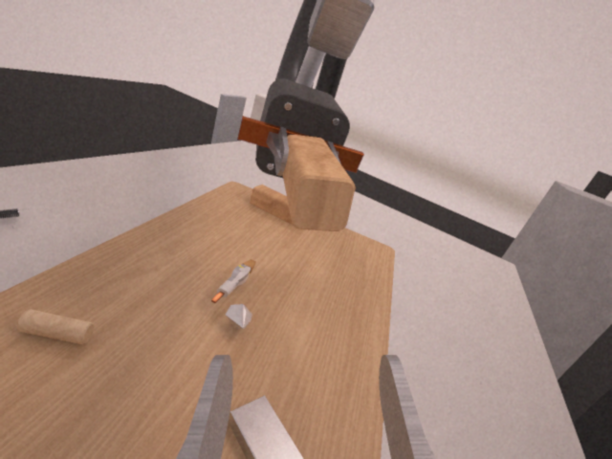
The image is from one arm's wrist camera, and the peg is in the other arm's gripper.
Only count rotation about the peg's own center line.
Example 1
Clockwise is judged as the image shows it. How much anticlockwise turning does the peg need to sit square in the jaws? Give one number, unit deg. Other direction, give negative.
-10
